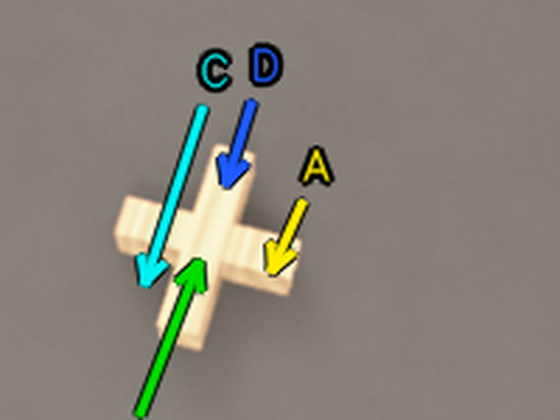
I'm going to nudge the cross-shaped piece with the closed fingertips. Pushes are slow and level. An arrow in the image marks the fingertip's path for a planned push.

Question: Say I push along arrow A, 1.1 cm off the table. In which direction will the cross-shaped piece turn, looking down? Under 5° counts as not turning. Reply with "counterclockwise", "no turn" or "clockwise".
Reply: clockwise

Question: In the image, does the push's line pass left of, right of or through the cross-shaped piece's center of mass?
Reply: Right of it

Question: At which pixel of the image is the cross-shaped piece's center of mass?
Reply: (207, 246)

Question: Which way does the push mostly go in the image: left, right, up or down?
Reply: down

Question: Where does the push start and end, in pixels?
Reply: From (302, 202) to (272, 269)
